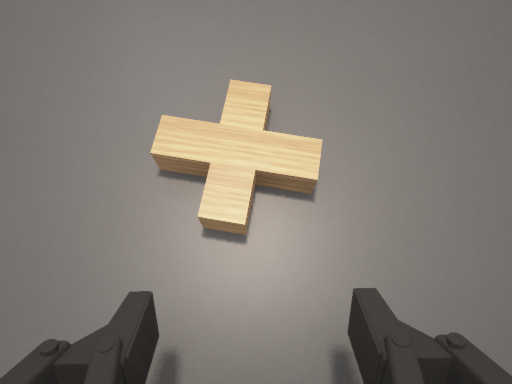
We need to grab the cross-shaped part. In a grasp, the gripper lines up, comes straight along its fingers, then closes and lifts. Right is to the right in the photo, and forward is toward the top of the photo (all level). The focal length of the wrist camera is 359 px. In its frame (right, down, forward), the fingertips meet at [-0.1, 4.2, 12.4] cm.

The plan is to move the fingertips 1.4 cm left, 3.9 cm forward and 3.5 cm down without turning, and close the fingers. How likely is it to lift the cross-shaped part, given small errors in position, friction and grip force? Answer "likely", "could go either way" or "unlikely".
unlikely
